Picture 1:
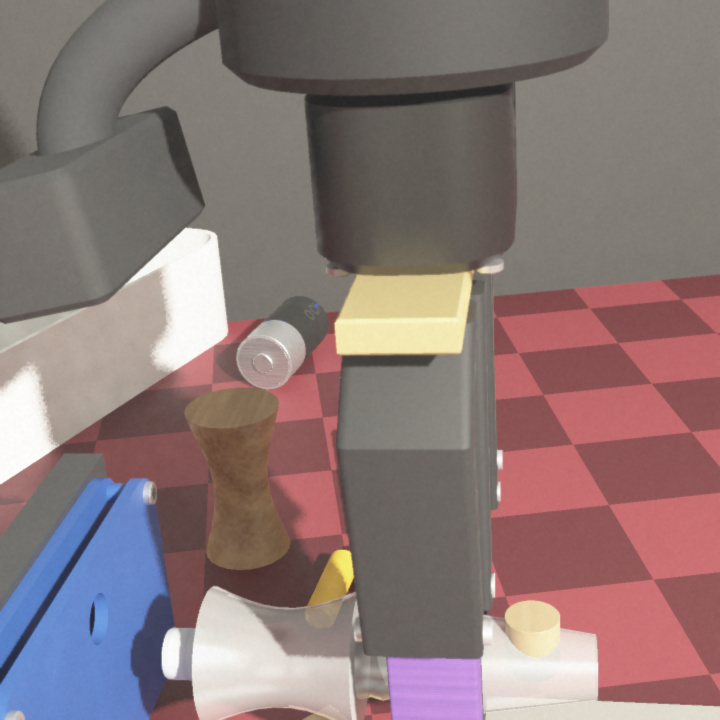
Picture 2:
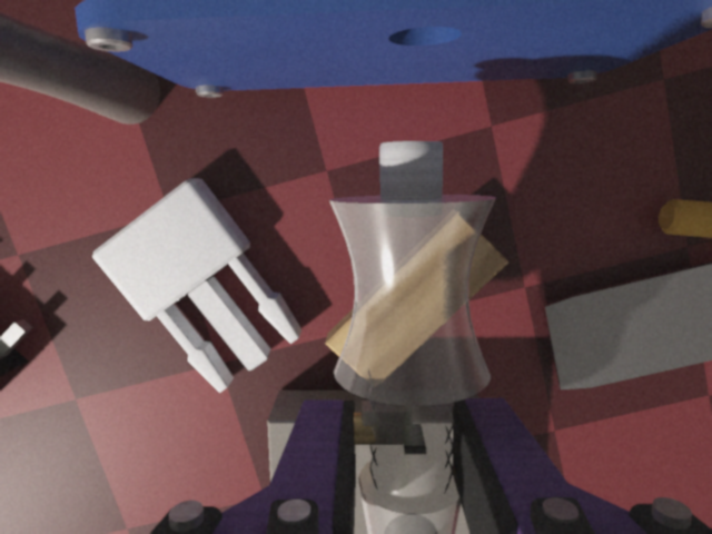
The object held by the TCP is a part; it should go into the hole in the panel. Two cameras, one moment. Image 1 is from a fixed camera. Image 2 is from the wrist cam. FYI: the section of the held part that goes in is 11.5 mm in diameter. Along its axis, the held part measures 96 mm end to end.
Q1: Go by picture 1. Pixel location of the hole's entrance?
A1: (98,618)
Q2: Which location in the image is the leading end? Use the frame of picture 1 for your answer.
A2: (169,653)
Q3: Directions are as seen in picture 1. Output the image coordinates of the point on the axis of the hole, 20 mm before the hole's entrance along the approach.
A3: (183,620)
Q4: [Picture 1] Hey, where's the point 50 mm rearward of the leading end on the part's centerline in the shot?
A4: (386,660)
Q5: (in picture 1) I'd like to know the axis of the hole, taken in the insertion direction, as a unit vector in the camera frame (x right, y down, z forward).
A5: [-0.99, 0.01, 0.14]
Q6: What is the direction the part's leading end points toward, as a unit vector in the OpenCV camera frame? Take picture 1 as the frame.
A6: [-0.99, 0.01, 0.16]
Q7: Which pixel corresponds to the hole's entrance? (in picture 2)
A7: (424,36)
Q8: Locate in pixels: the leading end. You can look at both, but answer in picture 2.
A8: (411,143)
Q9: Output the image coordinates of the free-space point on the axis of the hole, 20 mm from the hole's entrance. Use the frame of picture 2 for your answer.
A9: (425,163)
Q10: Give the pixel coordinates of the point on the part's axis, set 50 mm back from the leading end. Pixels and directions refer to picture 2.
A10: (410,397)
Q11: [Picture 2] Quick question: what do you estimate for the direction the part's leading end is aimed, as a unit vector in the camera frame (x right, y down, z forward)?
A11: [-0.02, -0.98, -0.19]
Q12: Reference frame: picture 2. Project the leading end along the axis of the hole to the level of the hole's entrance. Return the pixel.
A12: (410,48)
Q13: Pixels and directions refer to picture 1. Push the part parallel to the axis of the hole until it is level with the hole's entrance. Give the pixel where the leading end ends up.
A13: (101,651)
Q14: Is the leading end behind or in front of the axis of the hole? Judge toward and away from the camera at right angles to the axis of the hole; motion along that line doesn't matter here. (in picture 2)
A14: behind
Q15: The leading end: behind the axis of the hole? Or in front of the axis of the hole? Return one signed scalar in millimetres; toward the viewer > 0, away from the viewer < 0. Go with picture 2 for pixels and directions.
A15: -7.6
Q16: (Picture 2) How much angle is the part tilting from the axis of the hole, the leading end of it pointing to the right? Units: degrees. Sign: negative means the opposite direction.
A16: 1
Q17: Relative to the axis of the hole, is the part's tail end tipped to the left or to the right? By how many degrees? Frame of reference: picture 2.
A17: left, 1°
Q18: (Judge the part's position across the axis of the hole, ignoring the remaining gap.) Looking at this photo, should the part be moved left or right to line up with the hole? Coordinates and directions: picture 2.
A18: It should be moved right.
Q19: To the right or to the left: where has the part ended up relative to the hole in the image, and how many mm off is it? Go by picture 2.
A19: To the left, 2.5 mm
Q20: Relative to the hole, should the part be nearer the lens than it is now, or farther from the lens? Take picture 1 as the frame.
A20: Nearer
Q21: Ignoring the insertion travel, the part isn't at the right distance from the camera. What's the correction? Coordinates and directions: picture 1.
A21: Bring it closer to the camera.
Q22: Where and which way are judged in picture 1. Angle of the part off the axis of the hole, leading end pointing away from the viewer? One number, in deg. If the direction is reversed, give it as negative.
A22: 1
